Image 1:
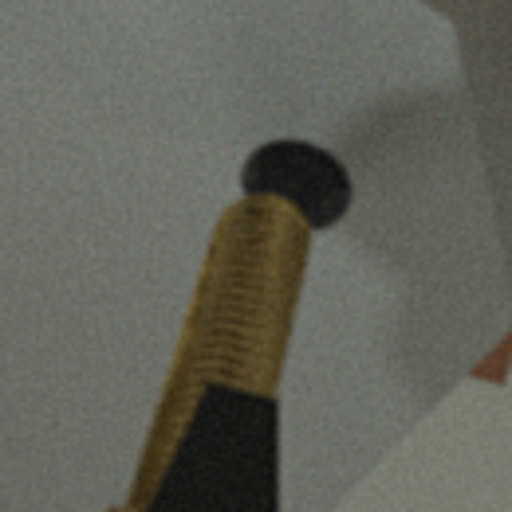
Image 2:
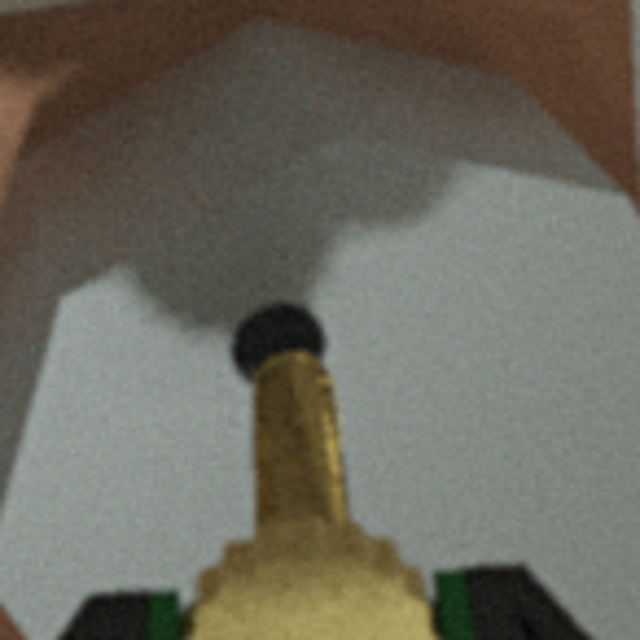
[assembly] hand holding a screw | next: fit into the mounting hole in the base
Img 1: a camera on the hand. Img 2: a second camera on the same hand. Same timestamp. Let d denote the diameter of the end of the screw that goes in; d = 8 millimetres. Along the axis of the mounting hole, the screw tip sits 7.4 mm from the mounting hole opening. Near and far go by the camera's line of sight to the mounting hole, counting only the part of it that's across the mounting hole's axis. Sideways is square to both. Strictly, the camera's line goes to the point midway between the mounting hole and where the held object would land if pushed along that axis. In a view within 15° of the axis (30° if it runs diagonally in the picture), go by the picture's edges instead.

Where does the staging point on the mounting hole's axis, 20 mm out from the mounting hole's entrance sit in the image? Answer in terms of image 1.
(233, 349)

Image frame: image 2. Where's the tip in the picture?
(293, 389)

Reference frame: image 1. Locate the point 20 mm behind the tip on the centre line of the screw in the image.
(224, 376)

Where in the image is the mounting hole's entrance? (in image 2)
(278, 347)

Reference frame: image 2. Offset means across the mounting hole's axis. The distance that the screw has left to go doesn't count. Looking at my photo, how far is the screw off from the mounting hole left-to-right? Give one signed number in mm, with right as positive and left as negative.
-0.6 mm

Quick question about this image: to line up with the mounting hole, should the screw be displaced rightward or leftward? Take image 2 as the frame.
It should be displaced rightward.

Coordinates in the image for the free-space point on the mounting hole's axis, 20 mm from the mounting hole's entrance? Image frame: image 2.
(326, 438)

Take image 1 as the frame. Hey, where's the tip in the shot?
(262, 236)

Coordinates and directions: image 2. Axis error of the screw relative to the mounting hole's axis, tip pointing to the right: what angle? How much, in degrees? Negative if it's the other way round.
9

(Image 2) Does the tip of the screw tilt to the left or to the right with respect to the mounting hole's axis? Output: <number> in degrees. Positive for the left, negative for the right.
-9

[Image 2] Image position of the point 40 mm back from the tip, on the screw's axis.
(306, 581)

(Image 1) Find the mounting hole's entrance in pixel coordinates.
(296, 186)

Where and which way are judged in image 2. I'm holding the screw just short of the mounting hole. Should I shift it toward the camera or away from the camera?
I should shift it toward the camera.

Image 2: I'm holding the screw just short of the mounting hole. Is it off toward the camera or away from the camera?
It's off away from the camera.

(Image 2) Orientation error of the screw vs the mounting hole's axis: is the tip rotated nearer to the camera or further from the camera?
Further

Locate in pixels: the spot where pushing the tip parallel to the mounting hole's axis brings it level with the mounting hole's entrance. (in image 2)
(276, 357)

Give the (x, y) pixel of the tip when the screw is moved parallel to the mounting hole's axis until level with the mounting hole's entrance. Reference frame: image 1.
(285, 179)

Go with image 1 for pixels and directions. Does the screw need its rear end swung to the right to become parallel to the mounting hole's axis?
No

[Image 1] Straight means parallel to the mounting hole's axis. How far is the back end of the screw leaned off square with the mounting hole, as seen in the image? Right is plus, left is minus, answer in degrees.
3°
